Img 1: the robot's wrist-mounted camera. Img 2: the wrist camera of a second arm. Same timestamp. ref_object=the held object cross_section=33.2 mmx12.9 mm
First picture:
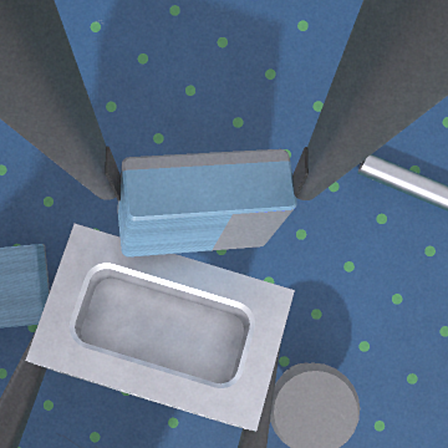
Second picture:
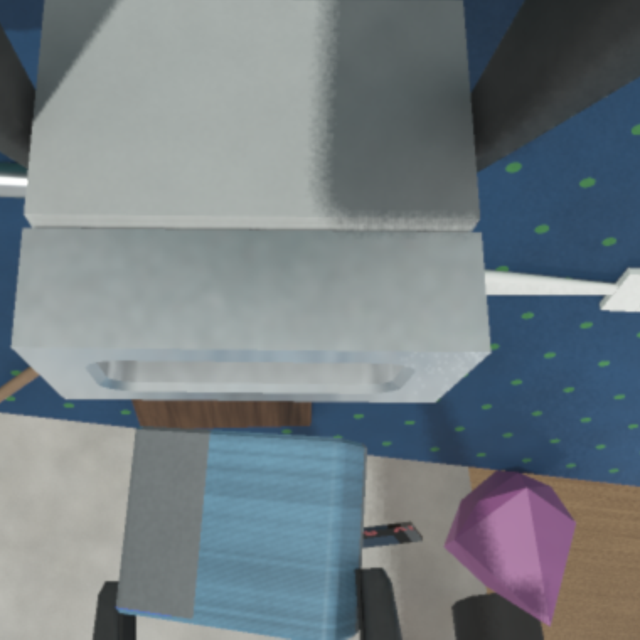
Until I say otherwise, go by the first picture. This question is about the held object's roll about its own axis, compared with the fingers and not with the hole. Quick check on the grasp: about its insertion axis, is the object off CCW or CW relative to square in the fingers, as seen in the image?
CCW
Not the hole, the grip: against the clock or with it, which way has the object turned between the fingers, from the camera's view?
against
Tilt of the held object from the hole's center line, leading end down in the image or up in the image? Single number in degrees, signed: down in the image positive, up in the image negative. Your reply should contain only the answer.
3
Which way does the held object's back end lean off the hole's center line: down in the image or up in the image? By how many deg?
3° up
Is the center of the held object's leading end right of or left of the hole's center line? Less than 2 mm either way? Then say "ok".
Right
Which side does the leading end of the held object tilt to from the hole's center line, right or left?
Left
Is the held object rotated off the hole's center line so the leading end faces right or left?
Left
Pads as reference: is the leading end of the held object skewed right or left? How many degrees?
9° left
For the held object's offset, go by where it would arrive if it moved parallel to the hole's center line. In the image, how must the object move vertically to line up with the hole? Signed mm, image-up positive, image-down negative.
-22.2 mm
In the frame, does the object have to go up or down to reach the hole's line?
It has to go down in the frame.
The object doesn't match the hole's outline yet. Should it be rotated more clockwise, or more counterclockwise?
It should be rotated more clockwise.
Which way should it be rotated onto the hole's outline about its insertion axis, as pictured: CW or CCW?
CW
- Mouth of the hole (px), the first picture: (163, 324)
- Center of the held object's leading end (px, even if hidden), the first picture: (192, 225)
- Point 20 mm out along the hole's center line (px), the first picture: (163, 312)
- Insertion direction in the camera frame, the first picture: [-0.06, 0.23, 0.97]
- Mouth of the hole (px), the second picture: (249, 378)
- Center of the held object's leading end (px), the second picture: (250, 434)
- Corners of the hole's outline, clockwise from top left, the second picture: (89, 362), (411, 365), (389, 392), (109, 389)
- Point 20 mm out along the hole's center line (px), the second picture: (248, 543)
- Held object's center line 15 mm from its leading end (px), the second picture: (241, 540)
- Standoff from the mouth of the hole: 3.9 mm
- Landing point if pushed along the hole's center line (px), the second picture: (250, 408)
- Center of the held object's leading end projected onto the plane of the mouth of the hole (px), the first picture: (191, 229)
